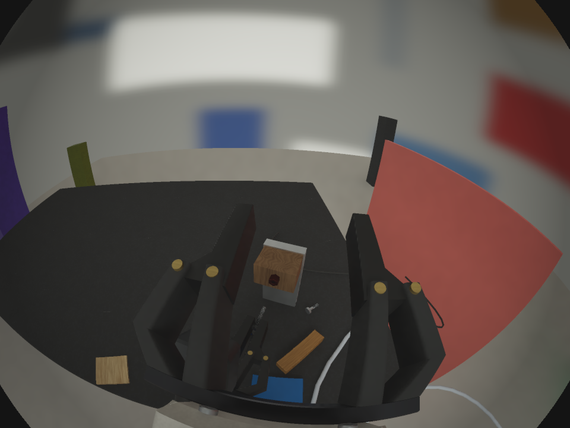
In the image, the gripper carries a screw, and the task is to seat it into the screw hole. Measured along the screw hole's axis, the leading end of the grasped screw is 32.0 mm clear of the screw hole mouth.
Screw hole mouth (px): (272, 282)
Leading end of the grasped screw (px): (264, 307)
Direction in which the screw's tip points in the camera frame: [0.27, -0.48, 0.84]
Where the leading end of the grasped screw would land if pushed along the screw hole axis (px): (273, 287)
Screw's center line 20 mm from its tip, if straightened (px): (258, 321)
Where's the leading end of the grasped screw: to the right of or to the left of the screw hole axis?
Right
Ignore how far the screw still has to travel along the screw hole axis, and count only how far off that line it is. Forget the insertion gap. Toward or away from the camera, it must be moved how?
Toward the camera
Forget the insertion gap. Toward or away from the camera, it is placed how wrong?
Too far away from the camera
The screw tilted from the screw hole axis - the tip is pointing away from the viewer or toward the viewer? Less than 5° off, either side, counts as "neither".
neither
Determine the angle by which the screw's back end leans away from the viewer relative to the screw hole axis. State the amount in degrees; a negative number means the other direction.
0.3
